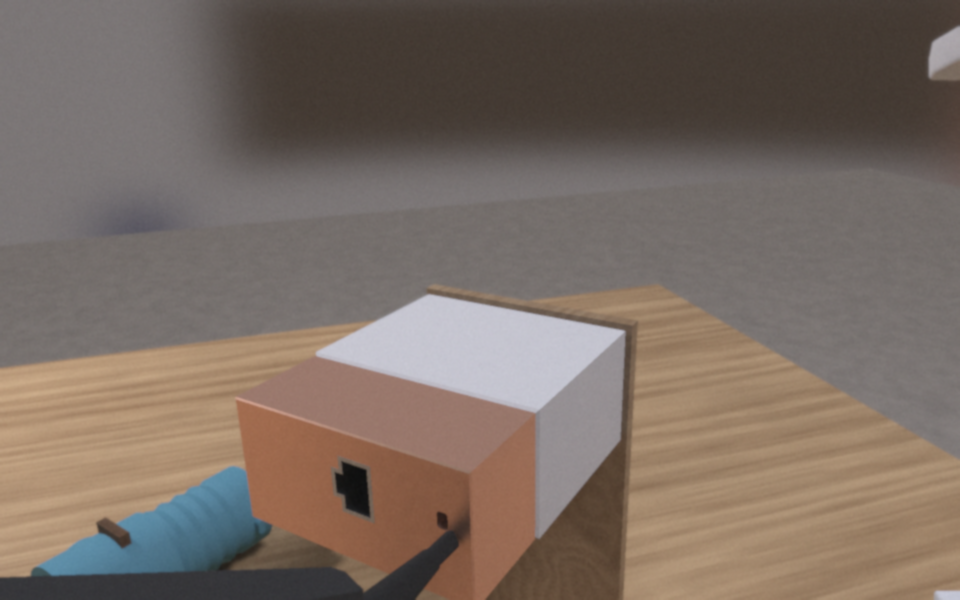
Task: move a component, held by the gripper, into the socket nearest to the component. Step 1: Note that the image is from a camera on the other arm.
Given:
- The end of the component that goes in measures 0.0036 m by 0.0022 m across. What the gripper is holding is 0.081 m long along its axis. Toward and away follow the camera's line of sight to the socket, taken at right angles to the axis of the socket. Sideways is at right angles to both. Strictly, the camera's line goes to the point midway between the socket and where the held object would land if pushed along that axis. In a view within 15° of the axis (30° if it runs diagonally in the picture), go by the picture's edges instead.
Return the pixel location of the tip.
(452, 539)
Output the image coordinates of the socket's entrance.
(442, 520)
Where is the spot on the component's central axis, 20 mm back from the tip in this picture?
(397, 591)
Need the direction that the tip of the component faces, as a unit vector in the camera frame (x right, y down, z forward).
[0.43, -0.16, 0.89]
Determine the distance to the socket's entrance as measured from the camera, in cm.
15.2 cm
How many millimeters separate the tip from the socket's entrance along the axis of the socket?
0.4 mm
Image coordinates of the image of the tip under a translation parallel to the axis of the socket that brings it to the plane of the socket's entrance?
(453, 537)
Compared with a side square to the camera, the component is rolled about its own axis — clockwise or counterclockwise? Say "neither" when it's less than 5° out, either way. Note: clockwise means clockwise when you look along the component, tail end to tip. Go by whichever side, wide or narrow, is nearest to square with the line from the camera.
Clockwise
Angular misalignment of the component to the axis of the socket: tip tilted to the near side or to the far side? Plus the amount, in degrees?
Far side, 11°
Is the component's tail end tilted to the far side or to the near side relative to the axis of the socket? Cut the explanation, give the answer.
Near side
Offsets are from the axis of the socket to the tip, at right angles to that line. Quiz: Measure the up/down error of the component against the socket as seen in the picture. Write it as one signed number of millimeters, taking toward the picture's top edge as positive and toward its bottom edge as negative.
-3.8 mm
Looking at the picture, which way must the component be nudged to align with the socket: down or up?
Up
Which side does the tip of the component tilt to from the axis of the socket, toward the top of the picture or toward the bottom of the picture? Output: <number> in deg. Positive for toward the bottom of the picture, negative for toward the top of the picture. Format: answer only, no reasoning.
1
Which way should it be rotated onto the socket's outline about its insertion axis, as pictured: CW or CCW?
CW
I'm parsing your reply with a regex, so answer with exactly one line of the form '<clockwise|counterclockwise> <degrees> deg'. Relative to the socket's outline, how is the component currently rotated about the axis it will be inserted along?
counterclockwise 27 deg
